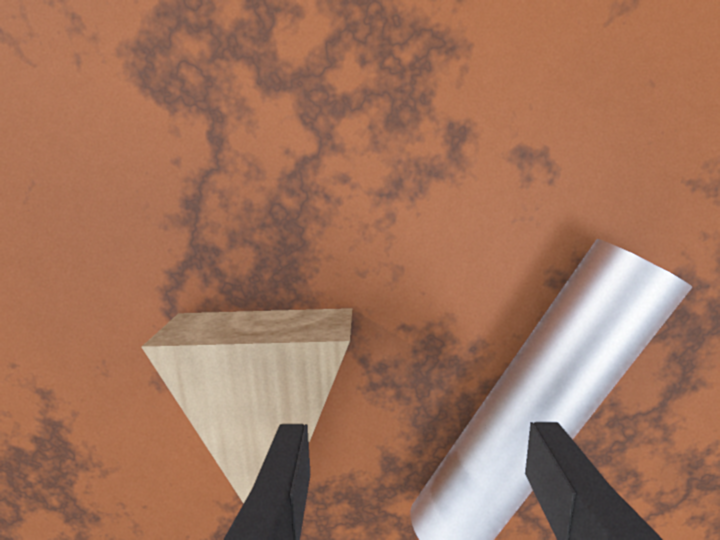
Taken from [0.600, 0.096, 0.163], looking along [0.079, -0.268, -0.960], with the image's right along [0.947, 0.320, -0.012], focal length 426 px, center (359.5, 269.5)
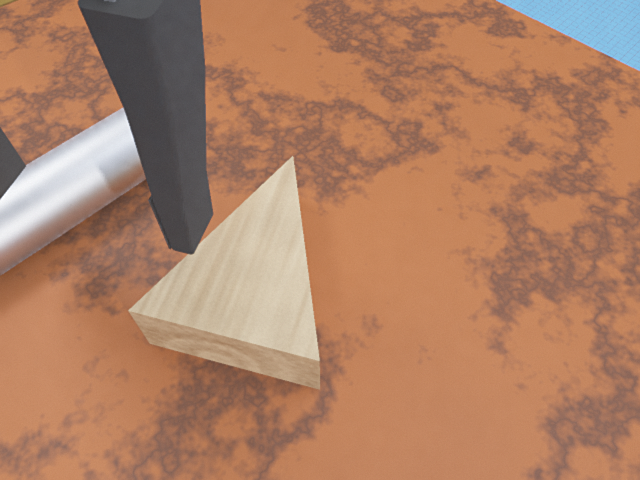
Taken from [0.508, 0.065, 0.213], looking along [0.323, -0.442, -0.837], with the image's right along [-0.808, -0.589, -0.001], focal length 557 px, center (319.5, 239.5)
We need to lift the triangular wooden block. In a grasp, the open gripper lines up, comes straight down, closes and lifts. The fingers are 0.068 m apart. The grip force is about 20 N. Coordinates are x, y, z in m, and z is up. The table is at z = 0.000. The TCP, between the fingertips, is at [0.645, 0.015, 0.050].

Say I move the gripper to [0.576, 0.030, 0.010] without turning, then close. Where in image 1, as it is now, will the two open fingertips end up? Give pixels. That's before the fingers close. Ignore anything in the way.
[160, 296] and [338, 293]

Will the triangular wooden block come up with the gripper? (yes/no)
no

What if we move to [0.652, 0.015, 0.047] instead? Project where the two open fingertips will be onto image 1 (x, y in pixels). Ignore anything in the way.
[329, 448] and [542, 447]

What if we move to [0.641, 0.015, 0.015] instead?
[309, 384] and [483, 383]

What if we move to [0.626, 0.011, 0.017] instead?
[268, 385] and [444, 383]

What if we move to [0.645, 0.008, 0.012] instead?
[316, 398] and [484, 397]

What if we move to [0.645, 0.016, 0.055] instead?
[307, 458] and [533, 457]

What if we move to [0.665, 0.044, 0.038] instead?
[398, 369] and [608, 367]
